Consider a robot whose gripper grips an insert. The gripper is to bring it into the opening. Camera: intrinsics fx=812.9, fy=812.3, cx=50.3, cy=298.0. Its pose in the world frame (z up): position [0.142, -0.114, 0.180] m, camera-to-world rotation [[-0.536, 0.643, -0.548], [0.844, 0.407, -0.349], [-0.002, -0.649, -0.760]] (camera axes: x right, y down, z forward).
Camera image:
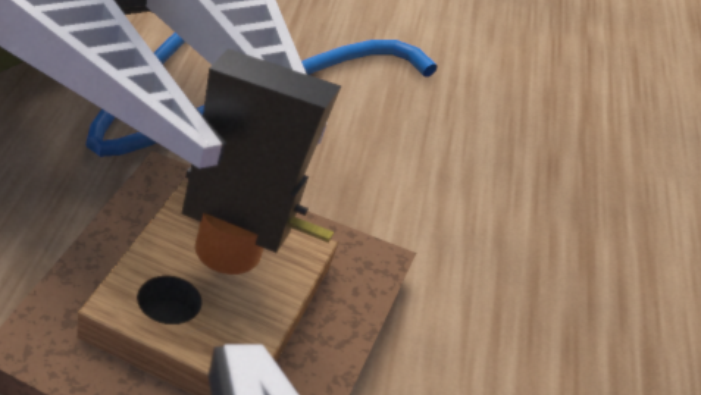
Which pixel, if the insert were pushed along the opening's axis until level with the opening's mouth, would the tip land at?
[219, 283]

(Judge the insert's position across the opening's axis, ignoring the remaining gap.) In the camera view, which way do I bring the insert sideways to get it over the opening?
To the left

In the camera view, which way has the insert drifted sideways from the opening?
To the right

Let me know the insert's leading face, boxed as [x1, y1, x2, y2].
[195, 232, 258, 274]

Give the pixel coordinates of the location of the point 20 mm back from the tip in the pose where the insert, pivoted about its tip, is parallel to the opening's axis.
[241, 192]

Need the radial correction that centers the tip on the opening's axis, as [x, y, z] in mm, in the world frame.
[11.9, -8.6, 0.0]

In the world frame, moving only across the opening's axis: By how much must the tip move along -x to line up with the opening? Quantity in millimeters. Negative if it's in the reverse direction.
-11.9

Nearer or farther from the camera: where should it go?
nearer

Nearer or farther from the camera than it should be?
farther

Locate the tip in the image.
[227, 252]

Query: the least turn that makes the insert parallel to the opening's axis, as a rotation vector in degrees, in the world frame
[0, 4, 0]

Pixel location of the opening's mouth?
[169, 299]

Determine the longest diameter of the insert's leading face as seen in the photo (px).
63

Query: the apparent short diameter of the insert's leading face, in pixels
41

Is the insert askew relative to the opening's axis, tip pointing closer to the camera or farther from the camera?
Closer

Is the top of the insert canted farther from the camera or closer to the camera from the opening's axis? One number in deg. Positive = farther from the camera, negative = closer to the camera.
+4

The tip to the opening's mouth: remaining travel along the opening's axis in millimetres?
11.4 mm

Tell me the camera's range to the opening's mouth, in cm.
20.9 cm

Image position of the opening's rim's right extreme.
[201, 305]

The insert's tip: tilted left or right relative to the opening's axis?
Left

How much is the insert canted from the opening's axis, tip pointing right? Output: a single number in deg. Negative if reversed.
-2

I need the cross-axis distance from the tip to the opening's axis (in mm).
14.7
